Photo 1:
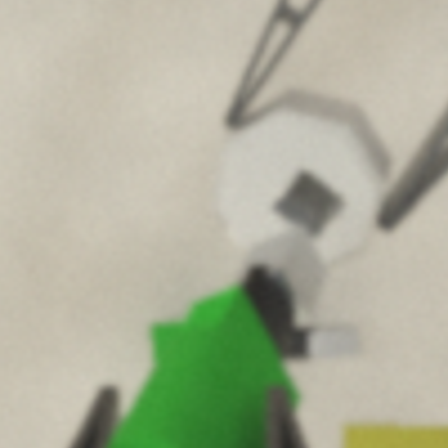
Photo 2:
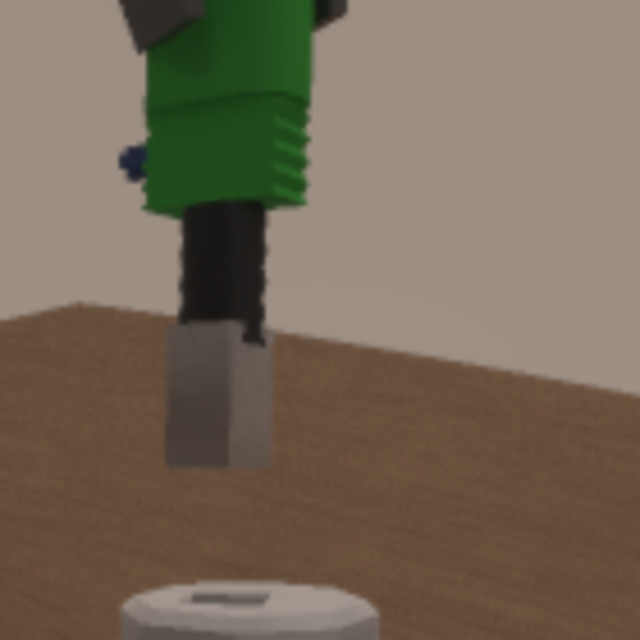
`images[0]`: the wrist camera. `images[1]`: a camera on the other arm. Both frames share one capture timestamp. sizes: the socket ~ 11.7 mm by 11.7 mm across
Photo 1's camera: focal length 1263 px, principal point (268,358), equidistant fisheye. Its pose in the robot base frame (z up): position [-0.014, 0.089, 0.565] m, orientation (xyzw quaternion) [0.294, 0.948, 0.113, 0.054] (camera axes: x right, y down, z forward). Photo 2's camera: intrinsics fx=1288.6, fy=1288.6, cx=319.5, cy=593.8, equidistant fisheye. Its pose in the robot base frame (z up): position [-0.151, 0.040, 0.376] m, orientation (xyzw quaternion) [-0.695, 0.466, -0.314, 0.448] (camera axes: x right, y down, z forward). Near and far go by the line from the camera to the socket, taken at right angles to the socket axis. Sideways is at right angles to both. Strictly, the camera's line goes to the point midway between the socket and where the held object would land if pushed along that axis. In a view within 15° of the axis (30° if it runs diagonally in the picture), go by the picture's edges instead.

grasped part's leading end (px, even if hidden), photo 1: (291,256)
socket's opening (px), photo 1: (309,205)
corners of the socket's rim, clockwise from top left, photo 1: (303,168), (347,201), (315,241), (271,209)
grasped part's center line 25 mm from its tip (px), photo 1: (264,313)
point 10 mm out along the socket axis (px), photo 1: (302,222)
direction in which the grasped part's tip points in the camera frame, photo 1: [0.21, -0.48, 0.85]
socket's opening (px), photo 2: (225,597)
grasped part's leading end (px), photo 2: (218,468)
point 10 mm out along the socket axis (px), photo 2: (226,530)
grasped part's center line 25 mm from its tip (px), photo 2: (221,301)
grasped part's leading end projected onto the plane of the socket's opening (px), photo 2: (217,593)
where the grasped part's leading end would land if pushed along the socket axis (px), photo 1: (305,223)
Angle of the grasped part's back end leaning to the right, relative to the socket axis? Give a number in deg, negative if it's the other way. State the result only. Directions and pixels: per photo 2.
0
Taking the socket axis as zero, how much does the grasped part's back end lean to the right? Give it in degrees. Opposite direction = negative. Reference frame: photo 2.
0
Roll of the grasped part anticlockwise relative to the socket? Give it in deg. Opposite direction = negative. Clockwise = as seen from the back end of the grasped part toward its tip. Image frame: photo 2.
-27
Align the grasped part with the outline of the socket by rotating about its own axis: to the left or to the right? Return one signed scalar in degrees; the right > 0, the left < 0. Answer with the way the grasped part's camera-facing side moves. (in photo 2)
27
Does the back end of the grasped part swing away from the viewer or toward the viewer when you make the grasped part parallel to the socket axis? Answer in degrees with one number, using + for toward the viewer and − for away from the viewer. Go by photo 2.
3
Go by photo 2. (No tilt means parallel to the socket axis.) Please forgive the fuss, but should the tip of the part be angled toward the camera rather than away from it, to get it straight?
No
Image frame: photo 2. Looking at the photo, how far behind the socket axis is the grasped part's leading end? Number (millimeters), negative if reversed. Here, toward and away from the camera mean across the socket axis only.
4.0
